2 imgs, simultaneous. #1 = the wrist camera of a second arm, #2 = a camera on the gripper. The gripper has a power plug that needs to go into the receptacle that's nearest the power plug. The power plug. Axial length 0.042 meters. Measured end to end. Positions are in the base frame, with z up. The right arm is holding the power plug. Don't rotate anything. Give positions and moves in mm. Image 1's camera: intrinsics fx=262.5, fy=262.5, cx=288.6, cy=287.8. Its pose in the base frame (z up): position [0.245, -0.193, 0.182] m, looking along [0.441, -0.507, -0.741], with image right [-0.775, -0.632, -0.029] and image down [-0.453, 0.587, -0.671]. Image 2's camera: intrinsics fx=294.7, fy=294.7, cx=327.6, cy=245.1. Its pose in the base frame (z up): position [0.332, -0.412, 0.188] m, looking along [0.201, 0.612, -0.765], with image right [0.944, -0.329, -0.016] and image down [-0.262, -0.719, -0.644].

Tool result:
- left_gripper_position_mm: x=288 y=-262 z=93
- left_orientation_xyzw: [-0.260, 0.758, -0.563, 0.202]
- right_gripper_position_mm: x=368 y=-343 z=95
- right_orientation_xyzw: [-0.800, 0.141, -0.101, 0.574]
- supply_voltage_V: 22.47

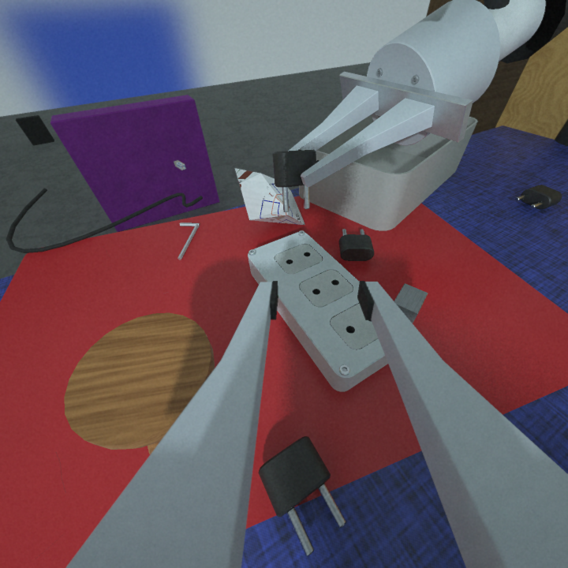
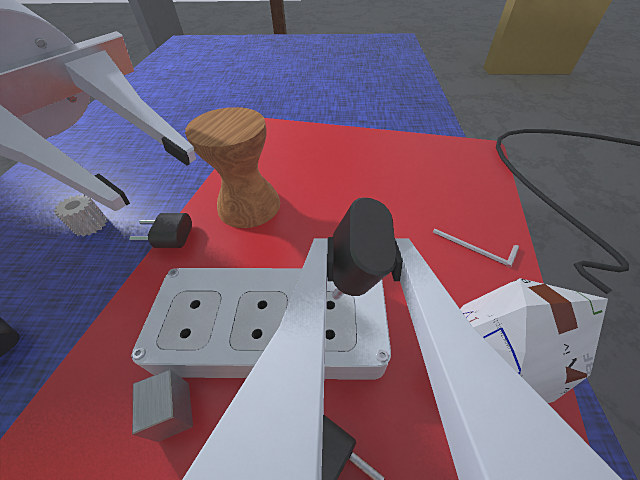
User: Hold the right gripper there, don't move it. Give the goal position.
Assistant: x=368 y=-343 z=95
